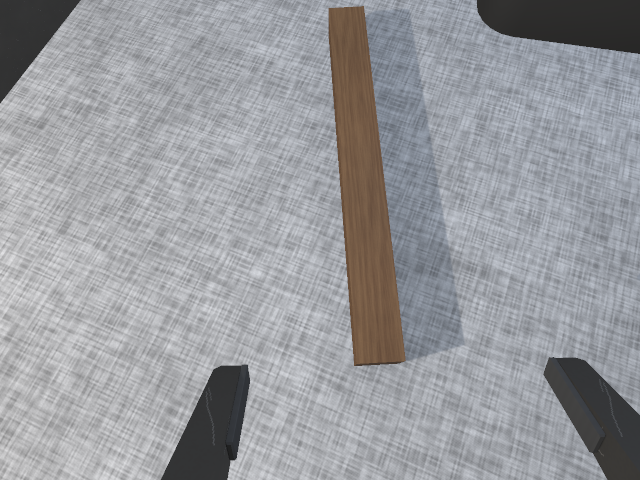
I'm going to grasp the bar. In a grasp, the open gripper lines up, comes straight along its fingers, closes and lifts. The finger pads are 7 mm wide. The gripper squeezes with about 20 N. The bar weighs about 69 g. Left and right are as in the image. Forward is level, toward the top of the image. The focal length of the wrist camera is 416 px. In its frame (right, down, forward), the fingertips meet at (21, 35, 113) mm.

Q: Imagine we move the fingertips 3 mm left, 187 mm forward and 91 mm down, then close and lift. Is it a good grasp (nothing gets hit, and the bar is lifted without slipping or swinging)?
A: Yes.
